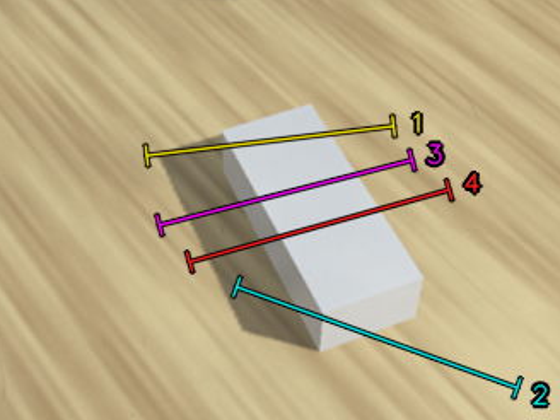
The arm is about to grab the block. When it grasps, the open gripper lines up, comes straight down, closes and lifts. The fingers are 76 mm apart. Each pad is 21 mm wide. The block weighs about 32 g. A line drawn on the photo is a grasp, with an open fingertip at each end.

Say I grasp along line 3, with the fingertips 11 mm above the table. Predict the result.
It's held firmly, and lifts cleanly.
